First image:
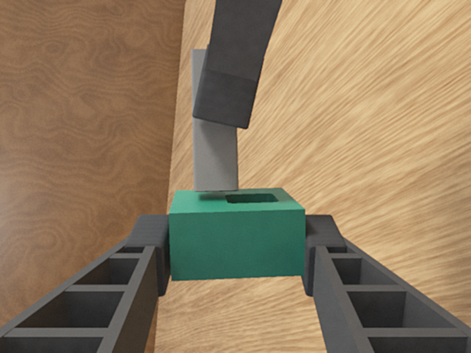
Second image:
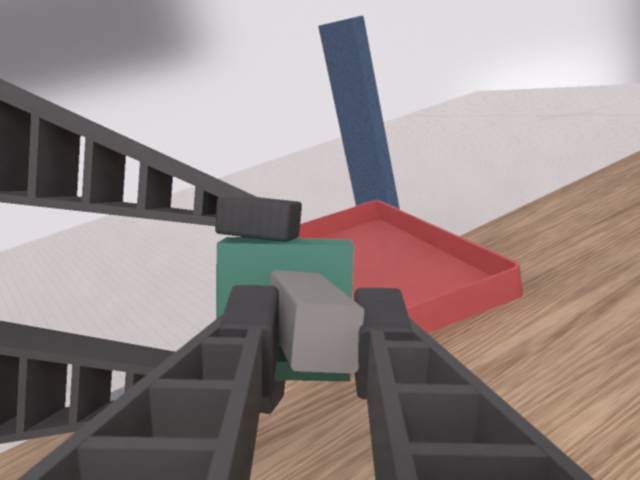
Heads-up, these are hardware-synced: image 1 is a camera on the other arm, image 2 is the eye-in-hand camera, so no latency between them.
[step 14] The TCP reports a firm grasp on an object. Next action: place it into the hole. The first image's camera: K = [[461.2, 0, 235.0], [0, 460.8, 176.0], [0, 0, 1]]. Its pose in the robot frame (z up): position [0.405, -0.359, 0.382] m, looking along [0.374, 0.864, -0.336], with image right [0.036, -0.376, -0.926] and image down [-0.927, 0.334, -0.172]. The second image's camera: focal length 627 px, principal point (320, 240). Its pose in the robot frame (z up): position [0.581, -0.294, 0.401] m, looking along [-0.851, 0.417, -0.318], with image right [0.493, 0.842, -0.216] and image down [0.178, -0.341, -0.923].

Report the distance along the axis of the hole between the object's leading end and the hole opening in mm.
1.8 mm
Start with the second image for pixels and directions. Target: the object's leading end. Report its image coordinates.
(294, 297)
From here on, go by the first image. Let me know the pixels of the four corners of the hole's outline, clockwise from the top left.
(224, 194), (272, 193), (280, 202), (227, 203)
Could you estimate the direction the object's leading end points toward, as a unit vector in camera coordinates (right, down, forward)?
[0.03, 1.00, -0.05]
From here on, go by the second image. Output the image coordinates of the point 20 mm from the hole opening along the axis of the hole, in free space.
(277, 356)
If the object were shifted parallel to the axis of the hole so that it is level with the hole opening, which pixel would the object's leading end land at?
(295, 295)
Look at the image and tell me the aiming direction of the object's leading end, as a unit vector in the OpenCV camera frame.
[-0.19, -0.10, 0.98]
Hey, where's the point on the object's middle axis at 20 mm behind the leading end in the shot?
(309, 315)
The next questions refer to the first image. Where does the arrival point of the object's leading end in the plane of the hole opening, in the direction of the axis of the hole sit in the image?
(217, 197)
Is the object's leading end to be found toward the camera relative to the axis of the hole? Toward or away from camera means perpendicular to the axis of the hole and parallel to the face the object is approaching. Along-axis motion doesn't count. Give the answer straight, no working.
no
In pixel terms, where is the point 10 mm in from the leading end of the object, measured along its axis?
(216, 156)
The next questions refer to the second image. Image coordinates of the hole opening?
(283, 333)
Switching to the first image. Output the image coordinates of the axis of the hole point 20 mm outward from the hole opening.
(250, 127)
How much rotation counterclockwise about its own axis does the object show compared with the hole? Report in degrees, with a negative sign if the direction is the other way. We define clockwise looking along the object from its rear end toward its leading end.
-5
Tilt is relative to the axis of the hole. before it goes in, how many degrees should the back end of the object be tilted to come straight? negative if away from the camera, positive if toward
+11°
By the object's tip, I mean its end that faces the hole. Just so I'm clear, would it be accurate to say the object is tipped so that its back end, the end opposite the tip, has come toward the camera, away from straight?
No
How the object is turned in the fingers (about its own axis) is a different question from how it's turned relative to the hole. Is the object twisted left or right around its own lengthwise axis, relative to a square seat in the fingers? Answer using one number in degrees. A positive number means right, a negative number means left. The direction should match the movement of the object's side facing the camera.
-5
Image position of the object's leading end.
(217, 191)
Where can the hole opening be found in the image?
(251, 198)
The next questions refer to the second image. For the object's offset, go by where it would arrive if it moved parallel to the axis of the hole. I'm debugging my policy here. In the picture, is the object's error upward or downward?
Upward
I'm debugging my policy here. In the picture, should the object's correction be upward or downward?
Downward
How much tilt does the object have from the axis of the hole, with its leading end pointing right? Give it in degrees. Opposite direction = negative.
-11
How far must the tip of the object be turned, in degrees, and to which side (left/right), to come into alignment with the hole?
11 degrees, right
